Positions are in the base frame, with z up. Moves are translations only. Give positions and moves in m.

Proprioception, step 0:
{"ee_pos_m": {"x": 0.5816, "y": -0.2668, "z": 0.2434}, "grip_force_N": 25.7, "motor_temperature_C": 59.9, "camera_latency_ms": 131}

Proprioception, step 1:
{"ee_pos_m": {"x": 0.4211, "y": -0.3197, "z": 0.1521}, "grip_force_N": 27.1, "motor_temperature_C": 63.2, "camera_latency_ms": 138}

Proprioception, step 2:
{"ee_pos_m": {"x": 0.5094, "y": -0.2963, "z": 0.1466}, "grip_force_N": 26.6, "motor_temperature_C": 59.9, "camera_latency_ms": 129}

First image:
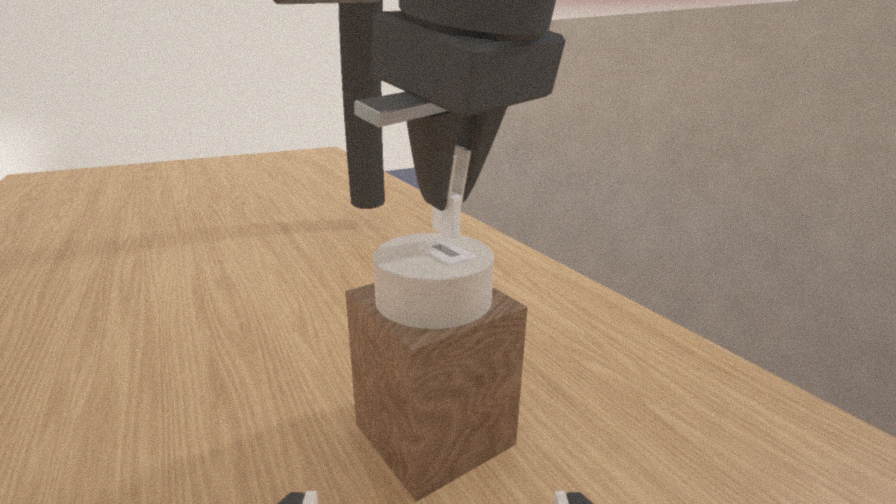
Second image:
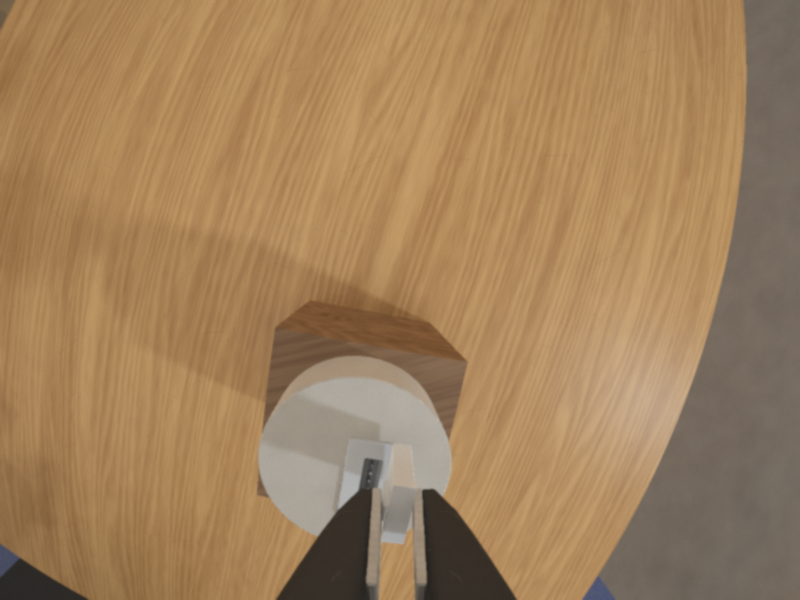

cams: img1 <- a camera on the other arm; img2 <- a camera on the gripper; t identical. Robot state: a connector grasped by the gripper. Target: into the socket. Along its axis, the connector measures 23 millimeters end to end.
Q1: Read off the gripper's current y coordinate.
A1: -0.2963
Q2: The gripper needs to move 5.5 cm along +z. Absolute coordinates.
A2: {"x": 0.5094, "y": -0.2963, "z": 0.2016}
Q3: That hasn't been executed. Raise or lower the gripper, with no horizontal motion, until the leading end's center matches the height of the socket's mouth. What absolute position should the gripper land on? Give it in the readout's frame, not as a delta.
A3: {"x": 0.5094, "y": -0.2963, "z": 0.1413}
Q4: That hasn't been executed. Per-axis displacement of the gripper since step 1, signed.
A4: {"x": 0.0883, "y": 0.0234, "z": -0.0055}
